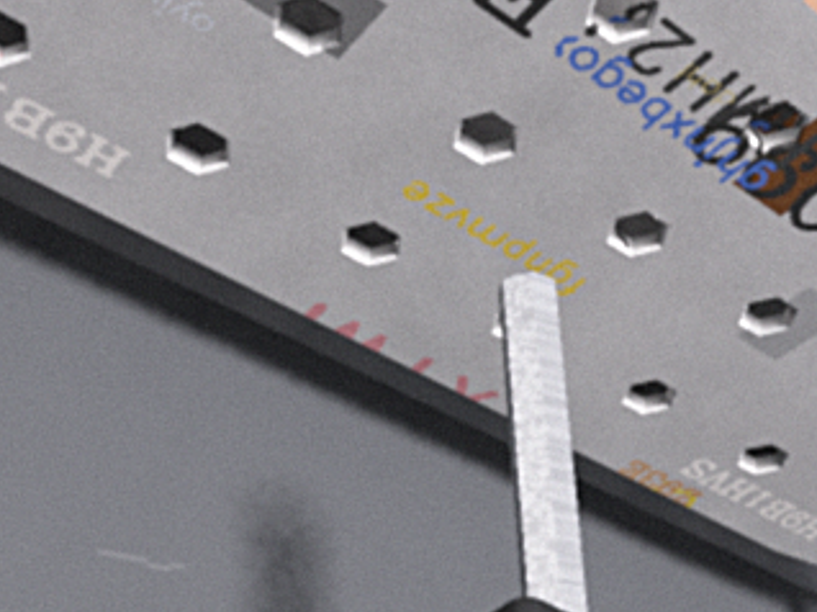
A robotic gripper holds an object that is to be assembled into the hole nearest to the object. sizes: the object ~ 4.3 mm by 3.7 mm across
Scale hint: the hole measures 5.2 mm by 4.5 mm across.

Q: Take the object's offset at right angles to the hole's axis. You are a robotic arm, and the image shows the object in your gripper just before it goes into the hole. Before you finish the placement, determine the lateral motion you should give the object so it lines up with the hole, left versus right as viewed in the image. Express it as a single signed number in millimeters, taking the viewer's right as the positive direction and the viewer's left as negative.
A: -3.3 mm
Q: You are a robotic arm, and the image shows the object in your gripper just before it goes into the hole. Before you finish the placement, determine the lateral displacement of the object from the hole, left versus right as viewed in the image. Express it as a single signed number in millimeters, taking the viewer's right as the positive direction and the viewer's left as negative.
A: +3.3 mm
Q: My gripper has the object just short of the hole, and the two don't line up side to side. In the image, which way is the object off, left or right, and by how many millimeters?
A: Right, 3.3 mm
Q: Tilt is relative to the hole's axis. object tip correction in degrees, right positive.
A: 5
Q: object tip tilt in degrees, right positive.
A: -5
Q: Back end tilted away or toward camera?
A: away
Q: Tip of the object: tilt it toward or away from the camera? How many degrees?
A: Away, 15°
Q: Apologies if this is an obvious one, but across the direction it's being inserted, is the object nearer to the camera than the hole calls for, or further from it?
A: nearer
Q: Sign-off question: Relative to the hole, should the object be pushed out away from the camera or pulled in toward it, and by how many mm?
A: Out away from the camera, 4.1 mm
